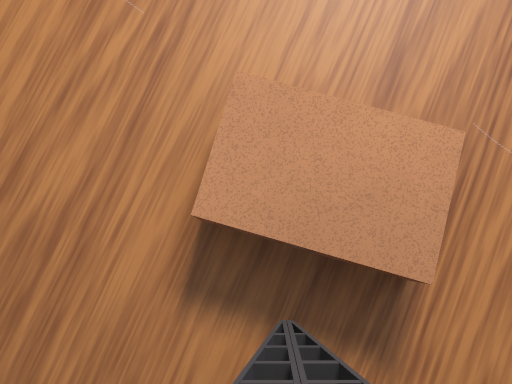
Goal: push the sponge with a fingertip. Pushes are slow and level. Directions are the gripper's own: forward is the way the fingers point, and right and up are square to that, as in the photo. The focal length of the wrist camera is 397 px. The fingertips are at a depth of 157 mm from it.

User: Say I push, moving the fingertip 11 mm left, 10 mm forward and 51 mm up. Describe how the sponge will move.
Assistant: It slides, and turns clockwise by about 20° (seen from above).

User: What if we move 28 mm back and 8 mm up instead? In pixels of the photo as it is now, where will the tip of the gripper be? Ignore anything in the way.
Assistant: (292, 347)

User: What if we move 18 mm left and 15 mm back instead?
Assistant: (238, 353)
